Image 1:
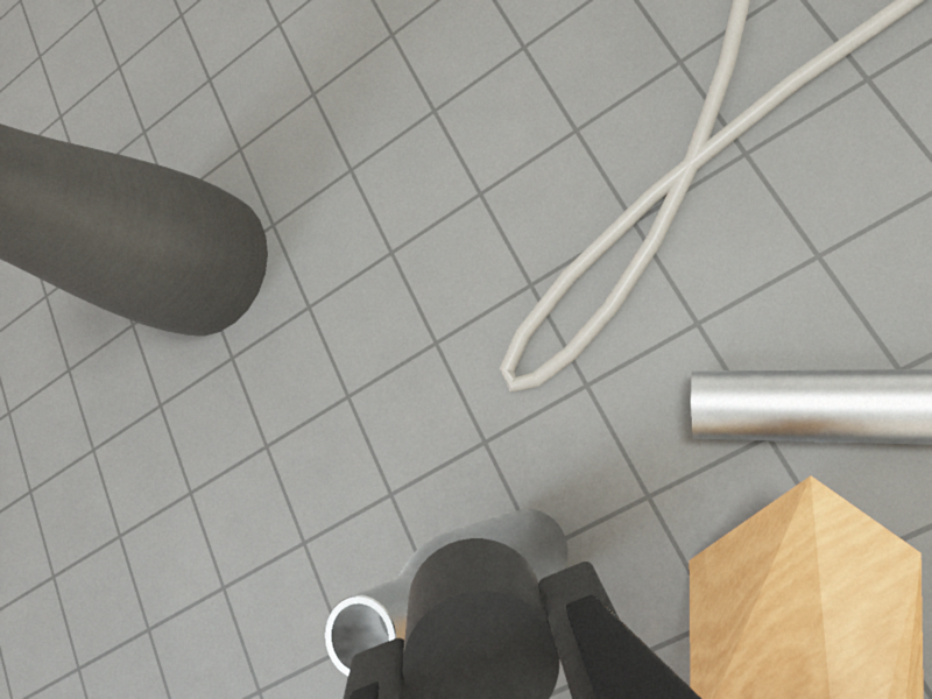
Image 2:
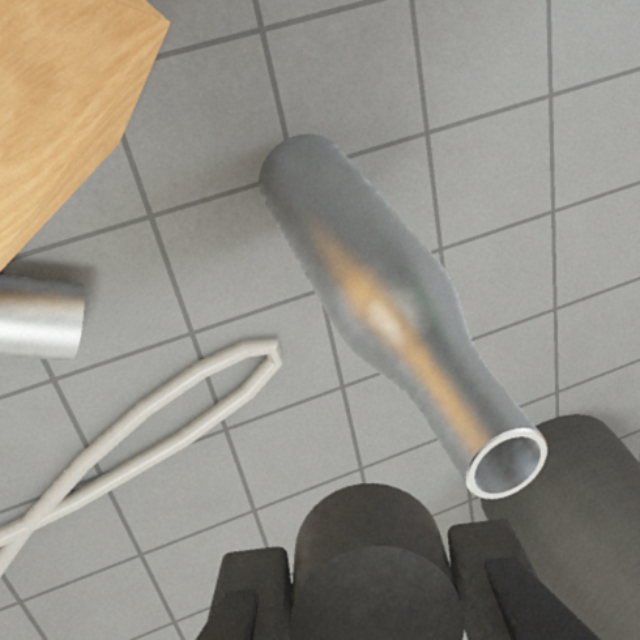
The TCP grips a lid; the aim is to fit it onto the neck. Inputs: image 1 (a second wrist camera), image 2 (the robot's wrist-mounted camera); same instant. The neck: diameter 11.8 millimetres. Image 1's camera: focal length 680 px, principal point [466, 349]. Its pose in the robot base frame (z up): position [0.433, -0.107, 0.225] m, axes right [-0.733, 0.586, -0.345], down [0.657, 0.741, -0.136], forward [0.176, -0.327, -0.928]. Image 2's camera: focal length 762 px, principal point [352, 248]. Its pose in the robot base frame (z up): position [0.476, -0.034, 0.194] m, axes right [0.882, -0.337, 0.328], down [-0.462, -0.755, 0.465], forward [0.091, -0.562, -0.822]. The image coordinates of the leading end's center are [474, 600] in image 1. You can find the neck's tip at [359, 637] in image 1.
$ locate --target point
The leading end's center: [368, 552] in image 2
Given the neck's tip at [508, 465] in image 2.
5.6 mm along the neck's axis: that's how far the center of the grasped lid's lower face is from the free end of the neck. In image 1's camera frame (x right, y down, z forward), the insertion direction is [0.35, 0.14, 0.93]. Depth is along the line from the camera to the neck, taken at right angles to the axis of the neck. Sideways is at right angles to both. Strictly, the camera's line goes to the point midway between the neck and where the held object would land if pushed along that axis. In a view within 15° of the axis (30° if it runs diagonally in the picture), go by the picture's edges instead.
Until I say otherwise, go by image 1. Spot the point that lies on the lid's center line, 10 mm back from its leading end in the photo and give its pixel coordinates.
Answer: [479, 643]

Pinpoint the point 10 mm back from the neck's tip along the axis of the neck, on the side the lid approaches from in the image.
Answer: [322, 657]

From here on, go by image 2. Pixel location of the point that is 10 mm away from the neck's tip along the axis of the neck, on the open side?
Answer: [549, 524]

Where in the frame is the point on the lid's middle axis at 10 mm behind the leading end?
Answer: [374, 603]

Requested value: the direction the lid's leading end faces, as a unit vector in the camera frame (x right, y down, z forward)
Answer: [-0.04, -0.13, 0.99]

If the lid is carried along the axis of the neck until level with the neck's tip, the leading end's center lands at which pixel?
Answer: [352, 515]

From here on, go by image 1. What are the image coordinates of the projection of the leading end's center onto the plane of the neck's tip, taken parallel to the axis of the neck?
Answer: [488, 592]

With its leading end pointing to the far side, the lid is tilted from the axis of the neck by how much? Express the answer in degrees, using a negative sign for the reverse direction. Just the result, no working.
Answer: 12

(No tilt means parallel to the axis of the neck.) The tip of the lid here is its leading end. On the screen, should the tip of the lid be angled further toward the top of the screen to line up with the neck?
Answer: No

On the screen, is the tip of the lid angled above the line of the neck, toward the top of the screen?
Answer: Yes

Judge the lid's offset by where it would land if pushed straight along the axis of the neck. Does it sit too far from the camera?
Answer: No.

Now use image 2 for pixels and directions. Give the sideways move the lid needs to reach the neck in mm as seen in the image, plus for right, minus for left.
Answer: +20 mm

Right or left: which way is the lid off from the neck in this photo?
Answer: It's off to the left.
